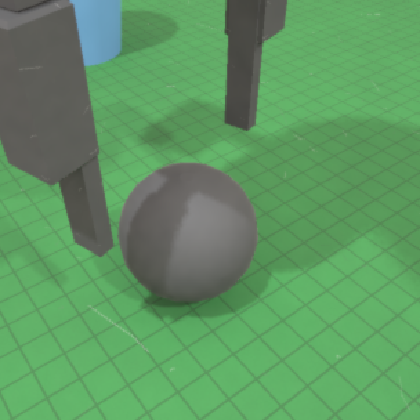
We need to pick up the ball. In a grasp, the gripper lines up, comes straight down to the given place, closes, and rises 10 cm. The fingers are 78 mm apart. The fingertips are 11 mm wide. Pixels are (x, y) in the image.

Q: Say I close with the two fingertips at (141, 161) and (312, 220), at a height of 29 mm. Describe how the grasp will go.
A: A finger catches its edge, and pushes it aside.
